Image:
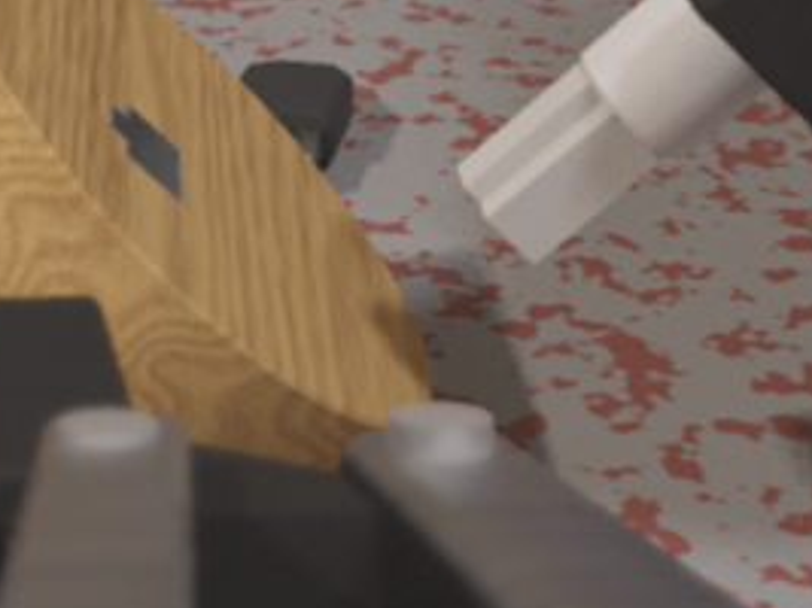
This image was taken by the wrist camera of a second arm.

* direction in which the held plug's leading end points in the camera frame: [-0.66, 0.65, 0.38]
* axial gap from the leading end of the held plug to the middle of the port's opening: 18.3 mm
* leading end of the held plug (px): (499, 216)
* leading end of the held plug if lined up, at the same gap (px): (295, 23)
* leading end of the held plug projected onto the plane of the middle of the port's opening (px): (355, 336)
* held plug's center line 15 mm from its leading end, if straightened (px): (625, 111)
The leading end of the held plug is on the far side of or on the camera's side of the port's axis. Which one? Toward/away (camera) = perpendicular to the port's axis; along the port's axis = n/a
far side
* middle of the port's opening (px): (154, 153)
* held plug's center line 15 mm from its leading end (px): (625, 111)
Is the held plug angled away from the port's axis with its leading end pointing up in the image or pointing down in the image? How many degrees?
0 deg
